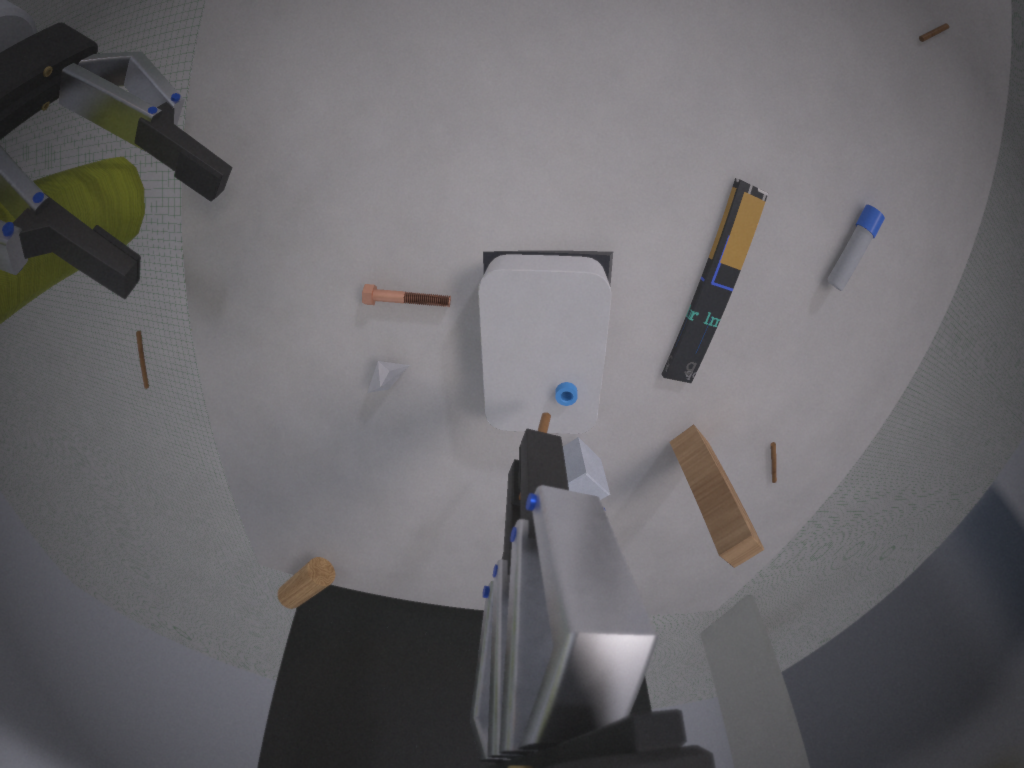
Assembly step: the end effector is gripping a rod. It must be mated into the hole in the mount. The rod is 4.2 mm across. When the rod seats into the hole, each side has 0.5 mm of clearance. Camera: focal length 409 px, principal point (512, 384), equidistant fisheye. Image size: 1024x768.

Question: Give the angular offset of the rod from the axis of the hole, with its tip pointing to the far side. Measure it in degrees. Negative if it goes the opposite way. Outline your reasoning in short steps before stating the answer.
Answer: Tip at (546, 416)
10 mm back along its center line: (542, 431)
If it were straight, that would be at (545, 430)
The difference has a component of 0.8 px to the far side
At about 1.84 px/mm, that's 0.8 / 1.84 = 0.4 mm
Its tail end leans asin(0.4 / 10) = 2° that way, so its tip points to the near side
Answer: -2
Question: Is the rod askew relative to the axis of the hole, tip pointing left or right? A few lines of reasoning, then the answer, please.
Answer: Tip at (546, 416)
10 mm back along its center line: (542, 431)
If it were straight, that would be at (545, 430)
The difference has a component of 3.2 px left
At about 2.39 px/mm, that's 3.2 / 2.39 = 1.3 mm
Its tail end leans asin(1.3 / 10) = 7° that way, so its tip points right
Answer: Right
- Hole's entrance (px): (566, 396)
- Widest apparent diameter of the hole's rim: 11 px
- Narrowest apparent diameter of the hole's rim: 9 px
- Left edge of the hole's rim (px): (560, 396)
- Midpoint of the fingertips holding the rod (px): (533, 456)
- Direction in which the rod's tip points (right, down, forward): [0.23, -0.58, 0.78]
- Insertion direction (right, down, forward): [0.10, -0.54, 0.83]
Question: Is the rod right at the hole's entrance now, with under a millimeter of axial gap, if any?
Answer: No
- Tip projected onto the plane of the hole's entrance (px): (547, 399)
